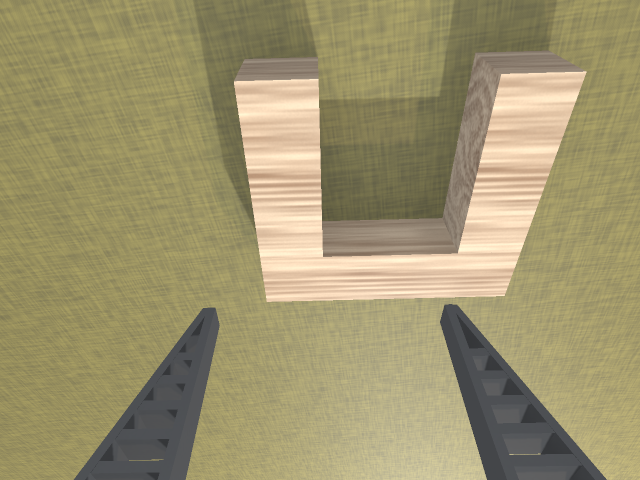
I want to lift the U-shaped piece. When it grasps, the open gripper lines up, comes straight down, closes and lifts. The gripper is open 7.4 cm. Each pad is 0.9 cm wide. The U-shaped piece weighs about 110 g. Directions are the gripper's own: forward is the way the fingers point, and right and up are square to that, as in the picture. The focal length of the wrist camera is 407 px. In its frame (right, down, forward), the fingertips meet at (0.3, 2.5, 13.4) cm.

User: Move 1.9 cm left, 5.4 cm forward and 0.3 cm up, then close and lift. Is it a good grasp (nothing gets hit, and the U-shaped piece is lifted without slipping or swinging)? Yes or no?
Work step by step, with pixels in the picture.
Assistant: Open fingertips: (196, 216) and (368, 214)
Their height above the table: 1.6 cm
Way in: clear.
The fingers overlap it by 1.0 cm from their tips.
Width at the pads: 2.6 cm
Once gripped, the pads press on it head-on.
Weight: about 110 g
Center of mass: (388, 208), 4.3 cm horizontally from the middle of where it's gripped
The pads can hold that.
Answer: Yes
